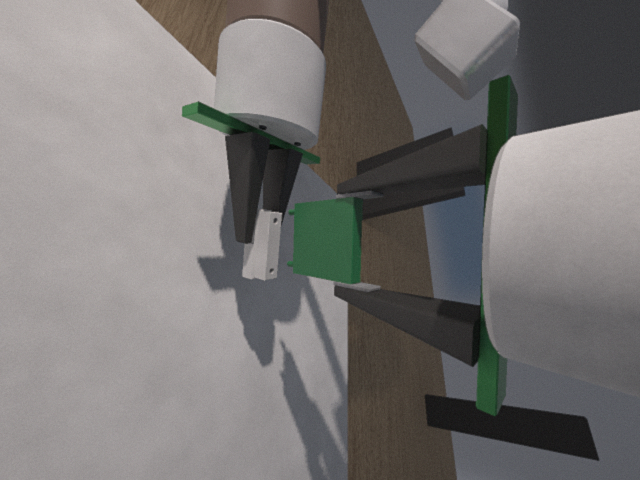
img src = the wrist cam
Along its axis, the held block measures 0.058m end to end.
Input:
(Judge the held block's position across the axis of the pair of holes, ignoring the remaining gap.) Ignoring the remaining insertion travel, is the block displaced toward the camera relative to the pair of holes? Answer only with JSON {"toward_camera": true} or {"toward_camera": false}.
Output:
{"toward_camera": false}
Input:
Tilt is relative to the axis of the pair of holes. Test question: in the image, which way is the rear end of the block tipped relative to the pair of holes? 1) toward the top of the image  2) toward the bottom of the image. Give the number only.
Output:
1
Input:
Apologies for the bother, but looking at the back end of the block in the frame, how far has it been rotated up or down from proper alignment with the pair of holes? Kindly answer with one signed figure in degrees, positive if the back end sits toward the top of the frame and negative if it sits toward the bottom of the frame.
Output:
+3°
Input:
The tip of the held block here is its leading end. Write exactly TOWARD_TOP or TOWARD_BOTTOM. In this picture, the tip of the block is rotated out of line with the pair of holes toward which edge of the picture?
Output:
TOWARD_BOTTOM
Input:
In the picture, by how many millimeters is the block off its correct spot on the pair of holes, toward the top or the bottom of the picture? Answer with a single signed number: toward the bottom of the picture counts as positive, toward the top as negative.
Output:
-7.3 mm
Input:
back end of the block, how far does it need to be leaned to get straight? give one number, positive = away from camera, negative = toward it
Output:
+11°
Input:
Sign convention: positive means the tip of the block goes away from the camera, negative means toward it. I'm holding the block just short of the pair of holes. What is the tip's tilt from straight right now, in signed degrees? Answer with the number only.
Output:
11
